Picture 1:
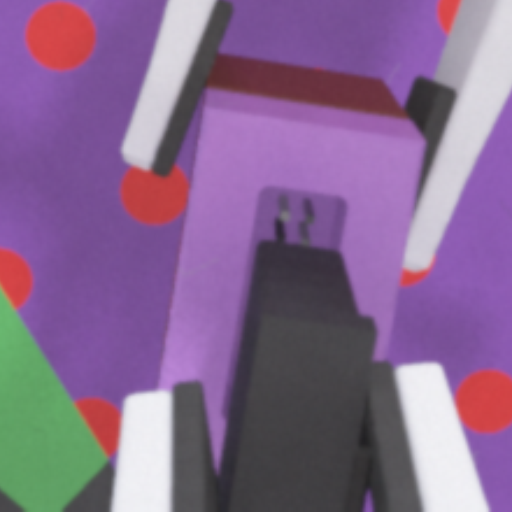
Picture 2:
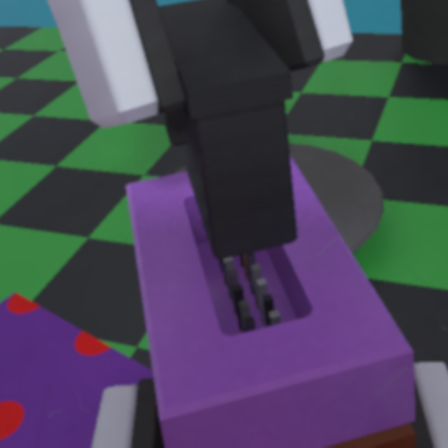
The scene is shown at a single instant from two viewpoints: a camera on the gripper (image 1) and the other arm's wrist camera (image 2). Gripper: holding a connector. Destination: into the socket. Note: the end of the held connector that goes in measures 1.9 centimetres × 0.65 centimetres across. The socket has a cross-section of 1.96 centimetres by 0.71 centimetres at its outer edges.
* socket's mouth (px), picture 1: (284, 310)
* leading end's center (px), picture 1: (279, 365)
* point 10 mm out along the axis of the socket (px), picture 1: (291, 376)
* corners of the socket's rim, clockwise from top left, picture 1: (260, 183), (349, 197), (307, 434), (219, 421)
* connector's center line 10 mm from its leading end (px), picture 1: (287, 445)
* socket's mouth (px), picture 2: (239, 248)
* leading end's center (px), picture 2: (231, 188)
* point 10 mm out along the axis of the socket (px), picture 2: (226, 144)
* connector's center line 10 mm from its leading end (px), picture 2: (217, 82)
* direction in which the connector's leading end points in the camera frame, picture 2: [0.11, 0.93, 0.35]
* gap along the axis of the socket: 4.6 mm
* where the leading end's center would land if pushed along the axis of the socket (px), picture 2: (236, 233)
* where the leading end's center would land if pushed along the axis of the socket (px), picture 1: (276, 336)

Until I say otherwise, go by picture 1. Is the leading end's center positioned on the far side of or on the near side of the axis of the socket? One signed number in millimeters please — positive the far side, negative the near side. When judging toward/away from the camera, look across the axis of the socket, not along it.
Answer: 2.0

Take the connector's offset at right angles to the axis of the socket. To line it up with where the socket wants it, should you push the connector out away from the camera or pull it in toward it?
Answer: Pull in

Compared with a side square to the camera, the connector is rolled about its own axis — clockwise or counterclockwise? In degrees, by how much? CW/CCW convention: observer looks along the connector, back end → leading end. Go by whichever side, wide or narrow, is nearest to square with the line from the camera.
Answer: clockwise, 15 deg

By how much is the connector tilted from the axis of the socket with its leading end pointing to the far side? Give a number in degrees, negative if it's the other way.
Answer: 0

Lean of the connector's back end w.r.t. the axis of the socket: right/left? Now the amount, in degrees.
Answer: 0 deg
